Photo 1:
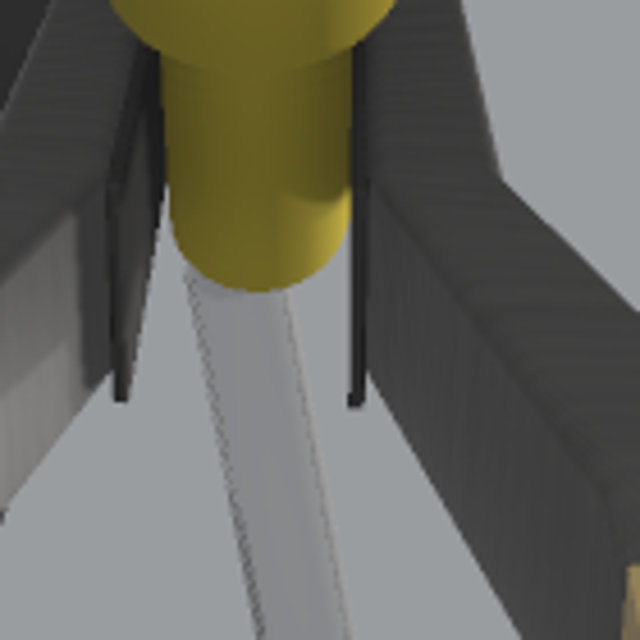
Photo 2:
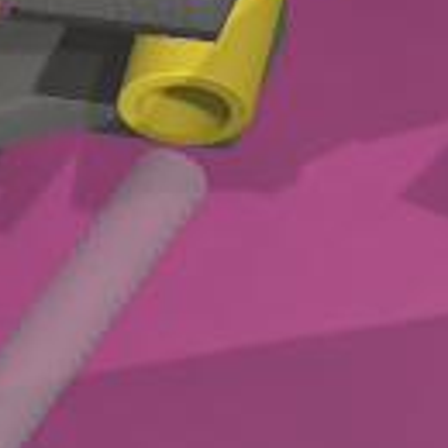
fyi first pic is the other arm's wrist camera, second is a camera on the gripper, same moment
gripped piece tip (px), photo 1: [234, 264]
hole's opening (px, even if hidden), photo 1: [260, 211]
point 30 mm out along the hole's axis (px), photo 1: [263, 399]
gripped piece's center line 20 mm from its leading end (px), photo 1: [266, 432]
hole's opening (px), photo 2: [182, 111]
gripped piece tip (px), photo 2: [172, 174]
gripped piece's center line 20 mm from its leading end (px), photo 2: [95, 278]
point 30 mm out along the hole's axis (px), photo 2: [129, 301]
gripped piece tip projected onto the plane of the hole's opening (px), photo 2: [186, 122]
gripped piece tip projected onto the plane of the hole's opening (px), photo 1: [233, 208]
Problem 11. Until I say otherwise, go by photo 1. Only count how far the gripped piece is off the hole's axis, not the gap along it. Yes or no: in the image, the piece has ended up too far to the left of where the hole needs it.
Yes
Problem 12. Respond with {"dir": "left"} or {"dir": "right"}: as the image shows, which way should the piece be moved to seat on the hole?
{"dir": "right"}
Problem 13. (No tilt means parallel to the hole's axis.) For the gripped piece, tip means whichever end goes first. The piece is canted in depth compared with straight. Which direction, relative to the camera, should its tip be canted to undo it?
Toward the camera
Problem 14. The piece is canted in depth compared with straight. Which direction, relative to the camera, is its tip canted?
Away from the camera
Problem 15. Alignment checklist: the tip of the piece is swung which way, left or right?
left
